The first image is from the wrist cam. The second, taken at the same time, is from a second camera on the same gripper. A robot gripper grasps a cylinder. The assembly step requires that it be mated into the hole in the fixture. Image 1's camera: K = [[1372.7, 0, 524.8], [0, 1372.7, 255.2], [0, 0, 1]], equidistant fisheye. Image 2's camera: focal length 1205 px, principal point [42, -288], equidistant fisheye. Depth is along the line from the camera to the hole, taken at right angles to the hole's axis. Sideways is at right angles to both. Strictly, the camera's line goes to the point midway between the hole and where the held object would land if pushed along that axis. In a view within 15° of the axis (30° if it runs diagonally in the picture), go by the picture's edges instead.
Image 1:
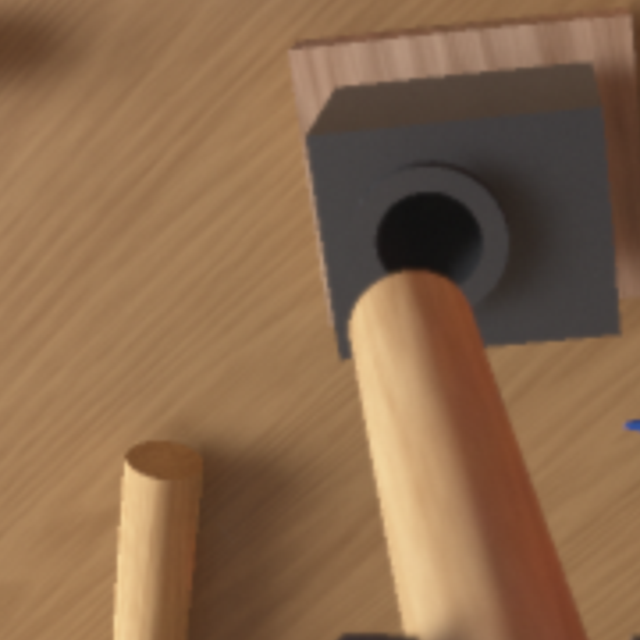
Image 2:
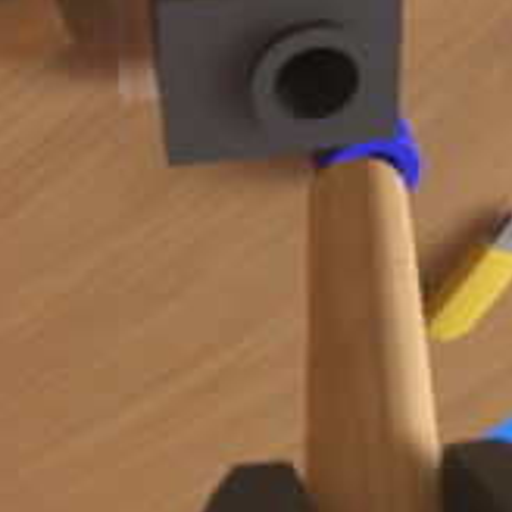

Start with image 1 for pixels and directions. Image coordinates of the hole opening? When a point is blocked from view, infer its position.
[429, 243]
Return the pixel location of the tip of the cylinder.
[411, 327]
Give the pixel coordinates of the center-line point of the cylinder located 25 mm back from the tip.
[435, 417]
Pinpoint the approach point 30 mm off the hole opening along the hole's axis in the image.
[416, 308]
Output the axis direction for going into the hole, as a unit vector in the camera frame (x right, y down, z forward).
[0.00, -0.33, 0.94]
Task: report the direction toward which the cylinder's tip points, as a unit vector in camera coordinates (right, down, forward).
[-0.19, -0.41, 0.89]
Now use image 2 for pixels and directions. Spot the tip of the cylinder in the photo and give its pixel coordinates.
[357, 198]
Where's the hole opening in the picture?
[316, 84]
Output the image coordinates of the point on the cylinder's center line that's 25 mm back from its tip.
[362, 279]
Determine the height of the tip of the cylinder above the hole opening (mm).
38.3 mm
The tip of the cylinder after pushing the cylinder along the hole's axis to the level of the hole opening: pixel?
[316, 85]
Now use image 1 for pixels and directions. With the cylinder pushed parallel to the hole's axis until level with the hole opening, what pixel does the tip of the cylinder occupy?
[429, 241]
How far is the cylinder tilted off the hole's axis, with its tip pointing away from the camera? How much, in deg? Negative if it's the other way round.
-3
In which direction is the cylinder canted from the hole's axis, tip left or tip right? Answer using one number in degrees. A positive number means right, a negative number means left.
-12
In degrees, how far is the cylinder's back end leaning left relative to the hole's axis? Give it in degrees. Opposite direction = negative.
-12
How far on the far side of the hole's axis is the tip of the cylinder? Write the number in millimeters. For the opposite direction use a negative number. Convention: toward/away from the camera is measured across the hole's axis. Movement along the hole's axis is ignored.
-0.3
